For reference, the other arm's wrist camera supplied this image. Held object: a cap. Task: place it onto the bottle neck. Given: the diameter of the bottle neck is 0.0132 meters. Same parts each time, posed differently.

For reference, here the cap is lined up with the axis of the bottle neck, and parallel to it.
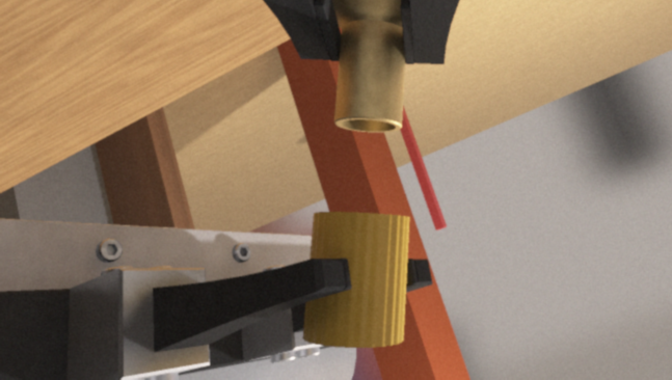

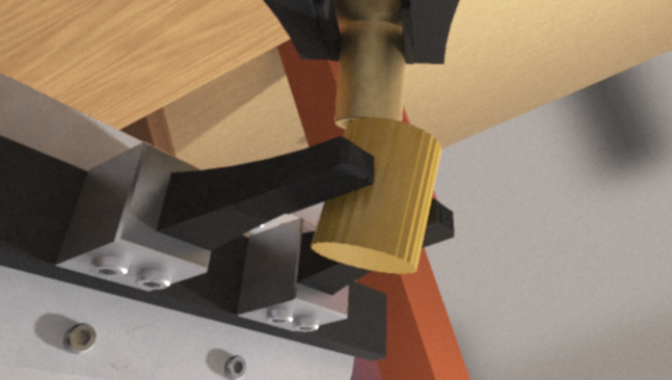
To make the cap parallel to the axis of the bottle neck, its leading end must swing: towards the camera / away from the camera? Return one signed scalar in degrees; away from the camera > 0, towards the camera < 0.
-13

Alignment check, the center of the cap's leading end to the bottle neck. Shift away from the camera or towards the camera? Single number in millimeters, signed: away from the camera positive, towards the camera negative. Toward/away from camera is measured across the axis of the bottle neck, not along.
6.4
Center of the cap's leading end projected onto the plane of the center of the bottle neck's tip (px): x=394, y=120

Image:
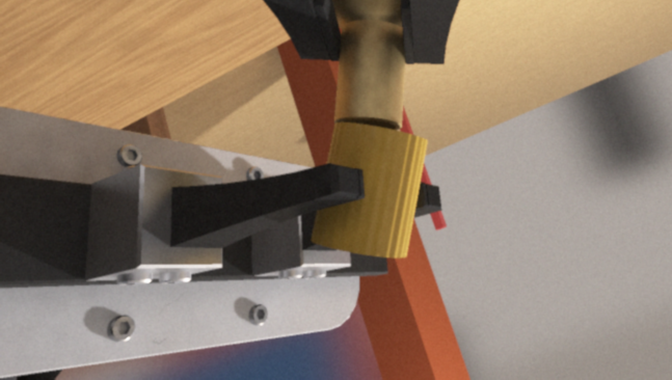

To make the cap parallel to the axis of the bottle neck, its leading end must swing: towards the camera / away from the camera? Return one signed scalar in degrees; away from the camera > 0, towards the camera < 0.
6

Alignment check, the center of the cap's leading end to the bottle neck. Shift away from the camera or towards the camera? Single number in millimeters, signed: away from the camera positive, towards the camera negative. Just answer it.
2.0
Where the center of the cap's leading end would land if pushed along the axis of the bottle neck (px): x=382, y=124

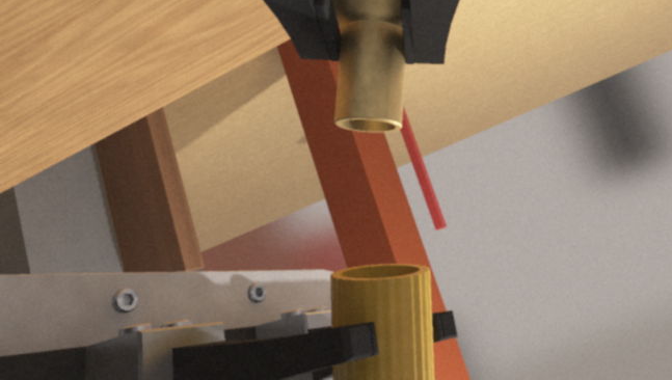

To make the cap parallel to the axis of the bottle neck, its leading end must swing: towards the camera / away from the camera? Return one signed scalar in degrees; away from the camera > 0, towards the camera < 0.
6

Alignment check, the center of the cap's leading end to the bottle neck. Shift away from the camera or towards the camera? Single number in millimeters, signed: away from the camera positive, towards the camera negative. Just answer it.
2.5
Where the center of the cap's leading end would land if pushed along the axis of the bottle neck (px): x=389, y=124

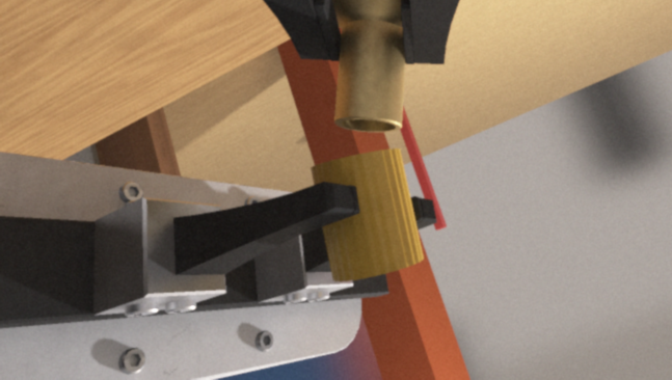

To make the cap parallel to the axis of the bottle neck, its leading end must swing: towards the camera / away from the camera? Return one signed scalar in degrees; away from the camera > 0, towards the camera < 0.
4

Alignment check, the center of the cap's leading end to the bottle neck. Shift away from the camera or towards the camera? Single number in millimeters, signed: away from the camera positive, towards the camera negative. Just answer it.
-3.9
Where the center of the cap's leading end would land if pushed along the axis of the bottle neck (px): x=358, y=129

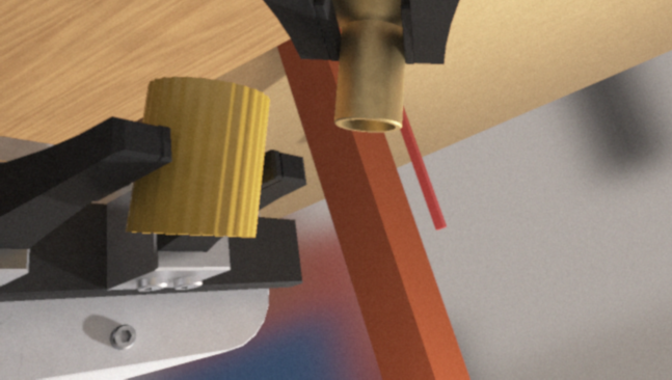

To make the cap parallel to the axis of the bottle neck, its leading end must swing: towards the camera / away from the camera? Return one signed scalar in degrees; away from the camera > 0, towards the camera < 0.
0

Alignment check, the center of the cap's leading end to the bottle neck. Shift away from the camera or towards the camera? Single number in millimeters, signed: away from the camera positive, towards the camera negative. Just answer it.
14.1
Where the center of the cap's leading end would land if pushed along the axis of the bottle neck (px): x=211, y=92

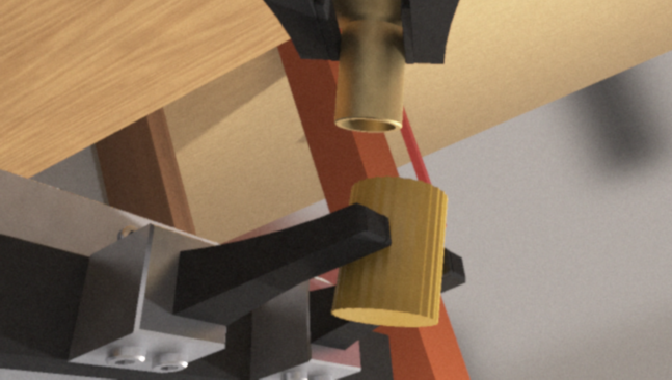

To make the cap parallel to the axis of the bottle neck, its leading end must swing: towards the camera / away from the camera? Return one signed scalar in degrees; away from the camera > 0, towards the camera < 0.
-15

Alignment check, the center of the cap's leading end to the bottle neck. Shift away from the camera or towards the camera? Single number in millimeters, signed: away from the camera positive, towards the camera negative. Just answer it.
2.9
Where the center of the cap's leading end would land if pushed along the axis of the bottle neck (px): x=403, y=124

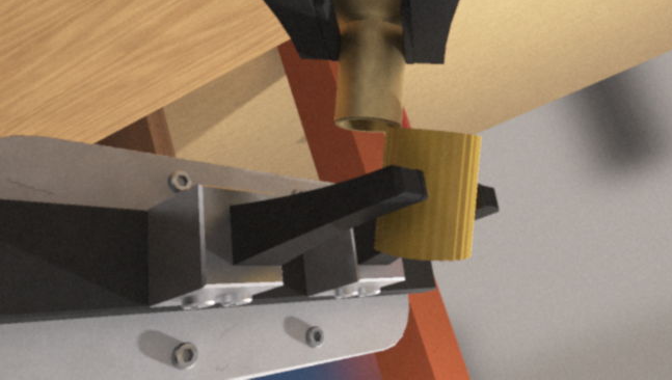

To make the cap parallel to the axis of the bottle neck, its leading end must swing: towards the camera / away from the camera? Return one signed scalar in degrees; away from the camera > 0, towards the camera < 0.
9

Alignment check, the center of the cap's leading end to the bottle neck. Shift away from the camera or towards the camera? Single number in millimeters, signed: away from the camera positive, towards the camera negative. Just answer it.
5.2
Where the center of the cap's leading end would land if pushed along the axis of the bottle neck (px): x=433, y=123
